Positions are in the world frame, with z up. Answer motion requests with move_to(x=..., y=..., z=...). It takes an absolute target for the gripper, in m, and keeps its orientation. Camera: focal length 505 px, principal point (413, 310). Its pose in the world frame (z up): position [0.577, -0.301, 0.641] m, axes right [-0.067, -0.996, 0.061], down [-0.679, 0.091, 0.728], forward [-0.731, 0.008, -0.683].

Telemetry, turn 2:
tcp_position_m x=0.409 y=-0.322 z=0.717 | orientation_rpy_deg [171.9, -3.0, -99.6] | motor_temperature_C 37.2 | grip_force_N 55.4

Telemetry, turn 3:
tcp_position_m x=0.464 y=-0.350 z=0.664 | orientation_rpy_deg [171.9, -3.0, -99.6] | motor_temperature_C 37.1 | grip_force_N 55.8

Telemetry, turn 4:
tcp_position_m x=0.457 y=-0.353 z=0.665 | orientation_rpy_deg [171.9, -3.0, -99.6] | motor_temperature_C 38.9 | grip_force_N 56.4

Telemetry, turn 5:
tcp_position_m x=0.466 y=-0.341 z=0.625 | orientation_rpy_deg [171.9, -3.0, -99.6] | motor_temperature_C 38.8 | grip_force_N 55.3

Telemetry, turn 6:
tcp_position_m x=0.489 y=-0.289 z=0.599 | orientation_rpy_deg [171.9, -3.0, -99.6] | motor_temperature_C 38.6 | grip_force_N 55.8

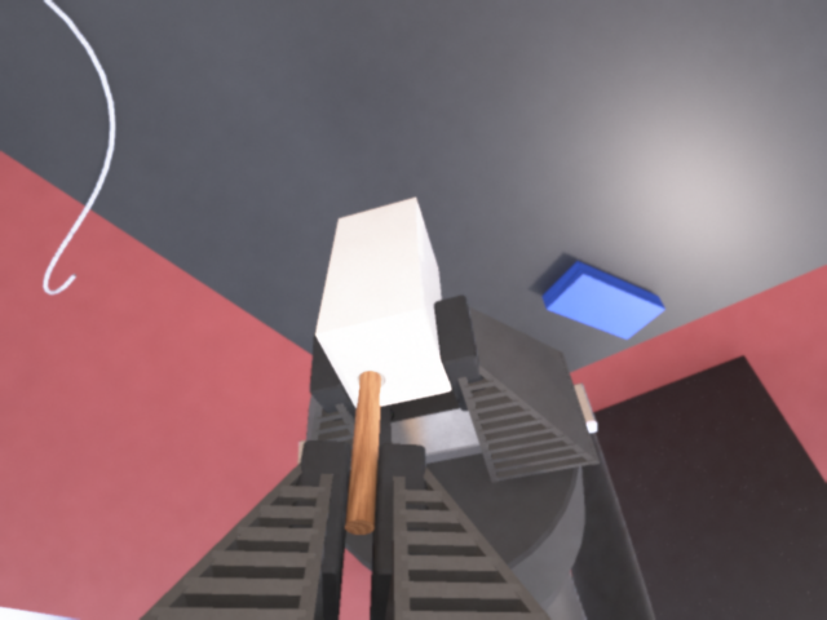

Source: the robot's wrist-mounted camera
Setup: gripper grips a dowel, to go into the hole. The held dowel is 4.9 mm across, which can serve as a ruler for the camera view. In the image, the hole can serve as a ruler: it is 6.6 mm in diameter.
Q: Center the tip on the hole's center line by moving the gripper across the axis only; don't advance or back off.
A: move_to(x=0.488, y=-0.289, z=0.599)
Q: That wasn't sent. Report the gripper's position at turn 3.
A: x=0.464 y=-0.350 z=0.664
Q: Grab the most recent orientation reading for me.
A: [171.9, -3.0, -99.6]
